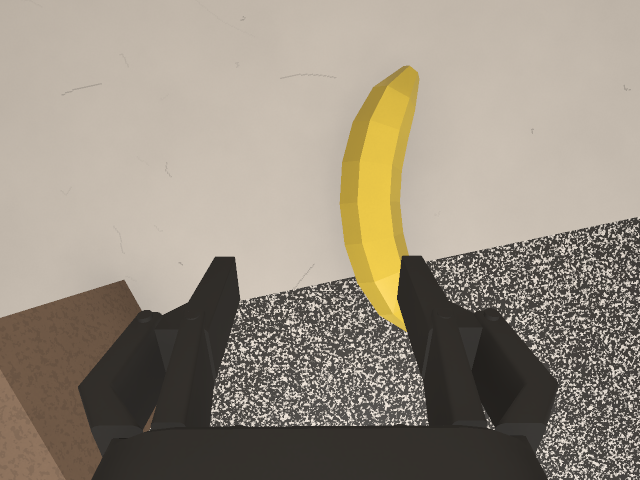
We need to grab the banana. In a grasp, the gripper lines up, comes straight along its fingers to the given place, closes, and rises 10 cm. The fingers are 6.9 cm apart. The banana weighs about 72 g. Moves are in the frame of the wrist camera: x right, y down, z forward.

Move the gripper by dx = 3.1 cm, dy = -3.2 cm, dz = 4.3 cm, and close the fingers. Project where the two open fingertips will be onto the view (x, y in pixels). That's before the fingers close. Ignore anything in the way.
[312, 212] and [439, 211]

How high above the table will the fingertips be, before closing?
1.2 cm

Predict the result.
It's held firmly, and lifts cleanly.
